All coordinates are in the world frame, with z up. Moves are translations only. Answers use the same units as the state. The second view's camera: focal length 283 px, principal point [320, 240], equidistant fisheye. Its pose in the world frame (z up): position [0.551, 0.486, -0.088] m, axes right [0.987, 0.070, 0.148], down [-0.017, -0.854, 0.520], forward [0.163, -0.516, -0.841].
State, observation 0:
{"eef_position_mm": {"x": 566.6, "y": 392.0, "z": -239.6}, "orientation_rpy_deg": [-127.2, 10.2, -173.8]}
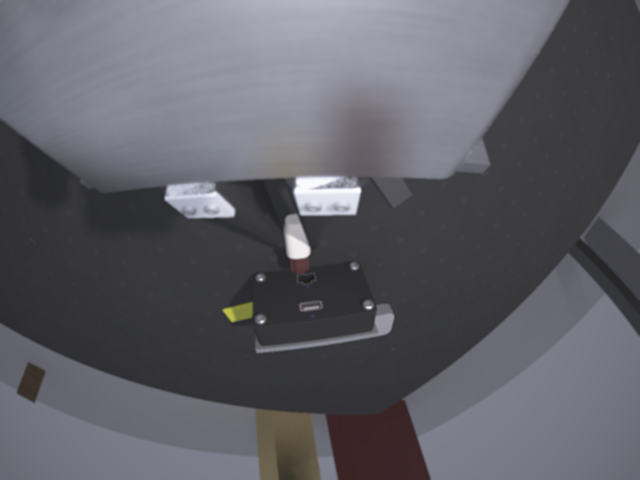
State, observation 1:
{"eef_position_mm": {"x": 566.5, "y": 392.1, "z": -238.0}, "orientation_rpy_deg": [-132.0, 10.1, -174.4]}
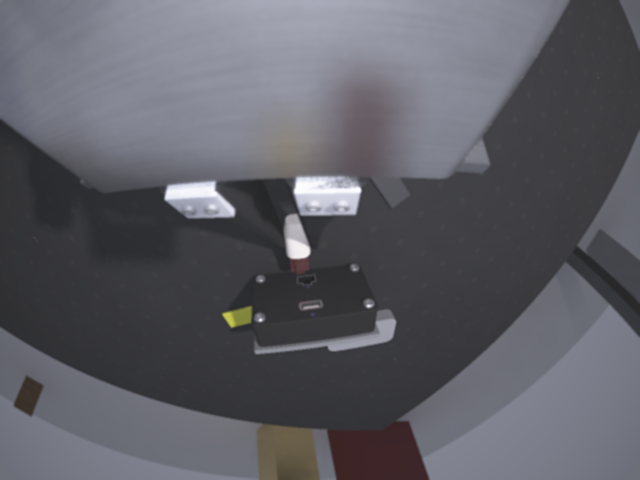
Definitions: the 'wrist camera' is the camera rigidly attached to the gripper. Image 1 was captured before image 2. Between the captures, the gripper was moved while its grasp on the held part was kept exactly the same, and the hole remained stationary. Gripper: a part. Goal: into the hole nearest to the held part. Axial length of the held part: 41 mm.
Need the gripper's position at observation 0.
{"x": 566.6, "y": 392.0, "z": -239.6}
